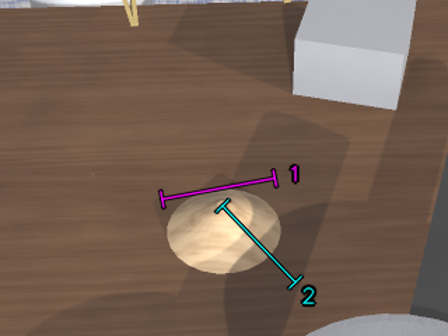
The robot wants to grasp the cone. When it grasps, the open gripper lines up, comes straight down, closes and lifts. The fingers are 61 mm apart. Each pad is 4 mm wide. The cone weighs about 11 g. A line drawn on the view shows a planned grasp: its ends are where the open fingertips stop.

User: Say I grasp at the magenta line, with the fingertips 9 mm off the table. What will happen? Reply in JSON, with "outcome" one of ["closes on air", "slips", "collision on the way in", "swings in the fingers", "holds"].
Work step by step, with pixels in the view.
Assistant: Open fingertips: (162, 199) and (274, 178)
Way in: clear.
Between the pads: nothing. They close 1 mm short of it.
Answer: {"outcome": "closes on air"}
